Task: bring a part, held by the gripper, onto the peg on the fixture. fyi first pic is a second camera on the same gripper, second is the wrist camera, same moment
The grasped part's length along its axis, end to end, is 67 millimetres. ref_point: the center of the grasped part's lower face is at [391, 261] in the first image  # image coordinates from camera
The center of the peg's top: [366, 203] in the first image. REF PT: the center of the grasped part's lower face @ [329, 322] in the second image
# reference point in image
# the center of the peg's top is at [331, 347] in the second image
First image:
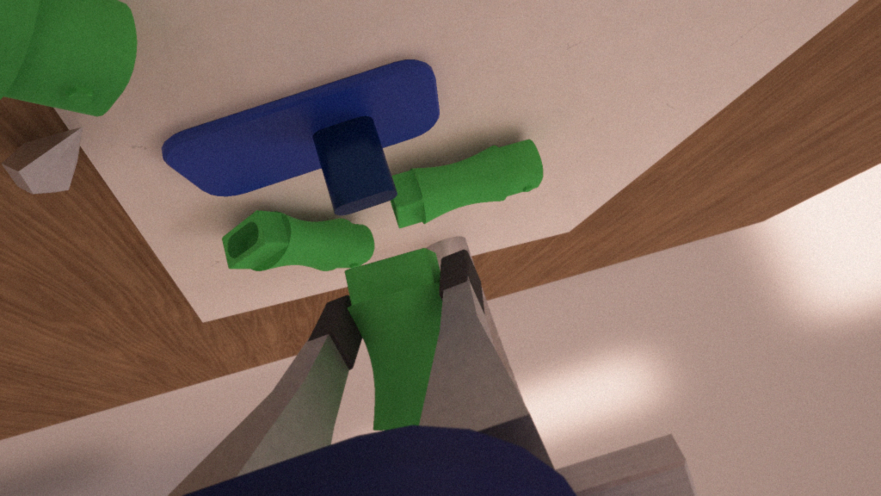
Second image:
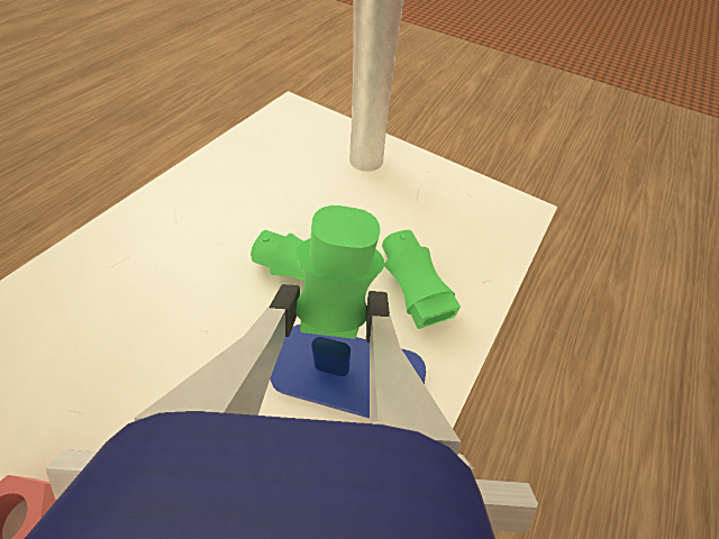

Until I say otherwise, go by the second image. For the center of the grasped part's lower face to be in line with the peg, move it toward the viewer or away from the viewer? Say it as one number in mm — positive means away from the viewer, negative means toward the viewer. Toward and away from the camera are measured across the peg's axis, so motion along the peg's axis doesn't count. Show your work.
The second image: leading end at [329, 322], peg at [331, 347]
The first image: leading end at [391, 261], peg at [366, 203]
Let g be the gap along the axis, d the offset away from the second image's camera, and s the offset to the right in the second image
s ≈ -0.2 mm
In the second image it looks 12.3 mm out along the axis: 0.39 g + 0.92 d = 12.3
In the first image it looks 20.3 mm out along the axis: 0.93 g + 0.35 d + 0.16 s = 20.3
Solving: g = 20.0 mm, d = 4.9 mm
So: -4.9
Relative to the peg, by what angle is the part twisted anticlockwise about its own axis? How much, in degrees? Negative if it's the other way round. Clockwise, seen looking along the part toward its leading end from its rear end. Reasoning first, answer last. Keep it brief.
Across its leading end, its midline runs from [301, 319] to [356, 325]
Matched to the peg, that would run from [303, 314] to [356, 330]
So it's rolled about 11° anticlockwise
So: 11
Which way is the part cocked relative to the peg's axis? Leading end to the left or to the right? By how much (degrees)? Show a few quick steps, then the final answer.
Leading end at [329, 322]
50 mm back along its center line: [340, 257]
If it were straight, that would be at [327, 263]
The difference has a component of 14.3 px to the right
At about 2.57 px/mm, that's 14.3 / 2.57 = 5.6 mm
Its rear end leans asin(5.6 / 50) = 6° that way, so its leading end points to the left
So: 6° left
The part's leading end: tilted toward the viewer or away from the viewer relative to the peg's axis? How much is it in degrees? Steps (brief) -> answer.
Leading end at [329, 322]
50 mm back along its center line: [340, 257]
If it were straight, that would be at [327, 263]
The difference has a component of 6.8 px away from the viewer
At about 2.07 px/mm, that's 6.8 / 2.07 = 3.3 mm
Its rear end leans asin(3.3 / 50) = 4° that way, so its leading end points toward the viewer
So: 4° toward
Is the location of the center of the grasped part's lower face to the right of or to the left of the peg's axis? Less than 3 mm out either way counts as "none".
none
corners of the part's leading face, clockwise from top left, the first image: [343, 270], [425, 247], [436, 252], [360, 273]
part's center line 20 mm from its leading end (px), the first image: [404, 321]
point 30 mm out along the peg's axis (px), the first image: [392, 288]
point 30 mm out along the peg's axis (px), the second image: [330, 322]
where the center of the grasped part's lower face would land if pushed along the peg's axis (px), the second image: [330, 339]
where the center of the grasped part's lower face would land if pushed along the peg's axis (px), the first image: [373, 206]
